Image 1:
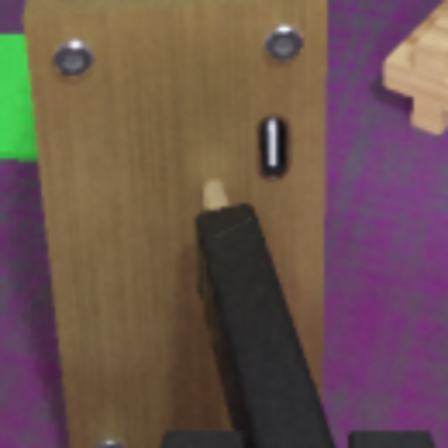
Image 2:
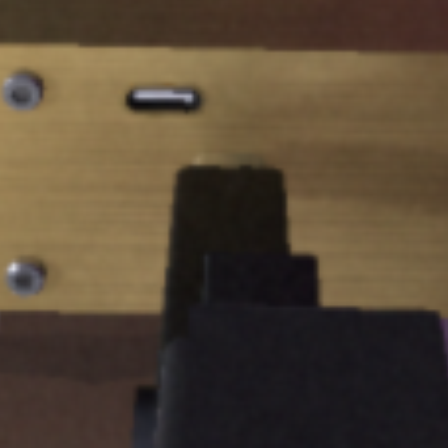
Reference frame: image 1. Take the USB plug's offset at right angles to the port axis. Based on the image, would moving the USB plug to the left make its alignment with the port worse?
Yes
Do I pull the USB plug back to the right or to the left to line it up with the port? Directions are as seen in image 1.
right
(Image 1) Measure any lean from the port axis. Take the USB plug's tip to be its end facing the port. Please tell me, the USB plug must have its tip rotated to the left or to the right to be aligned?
To the right.
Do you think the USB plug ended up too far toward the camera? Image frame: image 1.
No
